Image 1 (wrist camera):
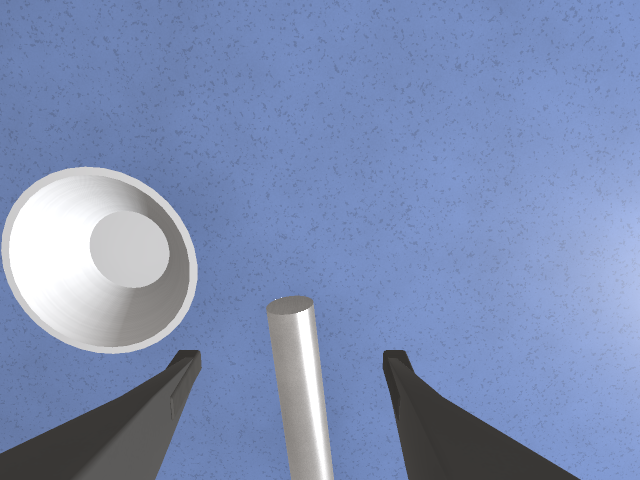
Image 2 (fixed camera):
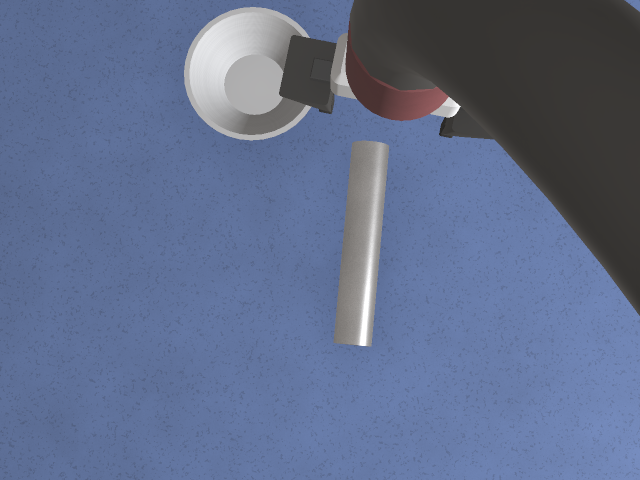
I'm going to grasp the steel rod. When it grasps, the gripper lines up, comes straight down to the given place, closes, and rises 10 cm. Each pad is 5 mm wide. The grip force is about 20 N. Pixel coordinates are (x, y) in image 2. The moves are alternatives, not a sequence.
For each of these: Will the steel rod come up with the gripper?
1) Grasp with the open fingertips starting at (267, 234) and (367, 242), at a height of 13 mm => No
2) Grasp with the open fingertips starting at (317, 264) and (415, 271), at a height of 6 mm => Yes
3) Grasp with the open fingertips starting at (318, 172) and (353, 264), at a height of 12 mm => No
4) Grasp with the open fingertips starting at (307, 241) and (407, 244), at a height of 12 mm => Yes
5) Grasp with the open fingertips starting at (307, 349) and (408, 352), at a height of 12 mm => No
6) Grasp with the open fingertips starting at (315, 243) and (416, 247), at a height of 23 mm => No
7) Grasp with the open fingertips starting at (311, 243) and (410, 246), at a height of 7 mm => Yes
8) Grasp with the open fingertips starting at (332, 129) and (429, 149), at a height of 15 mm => No
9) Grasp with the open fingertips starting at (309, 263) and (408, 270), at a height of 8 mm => Yes
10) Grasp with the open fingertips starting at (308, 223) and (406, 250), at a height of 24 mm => No
